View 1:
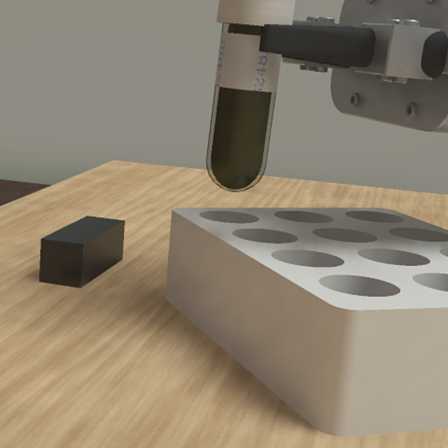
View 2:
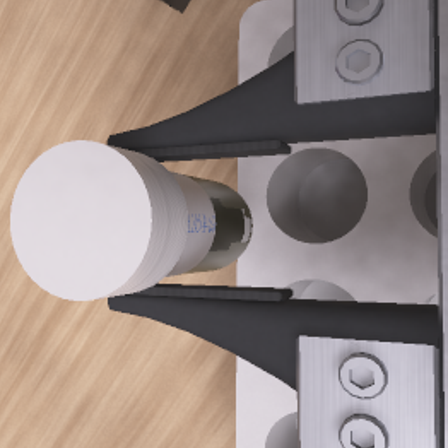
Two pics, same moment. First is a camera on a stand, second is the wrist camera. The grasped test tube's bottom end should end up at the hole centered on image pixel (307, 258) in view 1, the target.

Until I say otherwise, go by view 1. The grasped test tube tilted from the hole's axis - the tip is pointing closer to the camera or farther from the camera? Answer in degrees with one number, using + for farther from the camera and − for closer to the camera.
-1

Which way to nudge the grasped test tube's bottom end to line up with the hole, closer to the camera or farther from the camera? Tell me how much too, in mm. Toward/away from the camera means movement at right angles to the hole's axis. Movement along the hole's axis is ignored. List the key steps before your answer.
View 1: tip at (232, 191), hole at (307, 258)
View 2: tip at (218, 226), hole at (314, 327)
Let g be the gap along the axis, d the offset away from view 1's camera, and s the offset to the right in view 1
s ≈ -25.8 mm
In view 1 it looks 19.2 mm out along the axis: 0.97 g + 0.23 d + 0.01 s = 19.2
In view 2 it looks 7.6 mm out along the axis: 0.25 g - 0.8 d - 0.54 s = 7.6
Solving: g = 16.9 mm, d = 13.2 mm
Answer: Closer, 13.2 mm

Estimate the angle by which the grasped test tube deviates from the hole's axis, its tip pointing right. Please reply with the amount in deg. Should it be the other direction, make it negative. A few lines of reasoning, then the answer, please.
Tip at (232, 191)
50 mm back along its center line: (252, 36)
If it were straight, that would be at (246, 35)
The difference has a component of 5.9 px right
At about 3.18 px/mm, that's 5.9 / 3.18 = 1.9 mm
Its tail end leans asin(1.9 / 50) = 2° that way, so its tip points left
Answer: -2

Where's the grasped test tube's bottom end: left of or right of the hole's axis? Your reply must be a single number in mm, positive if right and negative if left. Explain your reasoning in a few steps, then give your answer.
Tip at (232, 191), hole at (307, 258)
Gap along the axis ≈ 16.9 mm
Pushed straight in, it lands at (227, 241)
Its miss has a component of 80.9 px left
Scale that way ≈ 3.14 px/mm
Offset = 80.9 / 3.14 = 25.8 mm
Answer: -25.8
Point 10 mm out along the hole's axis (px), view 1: (310, 227)
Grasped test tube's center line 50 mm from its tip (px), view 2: (127, 222)
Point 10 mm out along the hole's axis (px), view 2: (303, 332)
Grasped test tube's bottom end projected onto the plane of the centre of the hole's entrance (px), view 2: (242, 227)

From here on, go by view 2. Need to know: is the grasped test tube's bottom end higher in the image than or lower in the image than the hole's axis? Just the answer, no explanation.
Higher

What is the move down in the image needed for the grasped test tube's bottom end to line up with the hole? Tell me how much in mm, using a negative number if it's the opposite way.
26.5
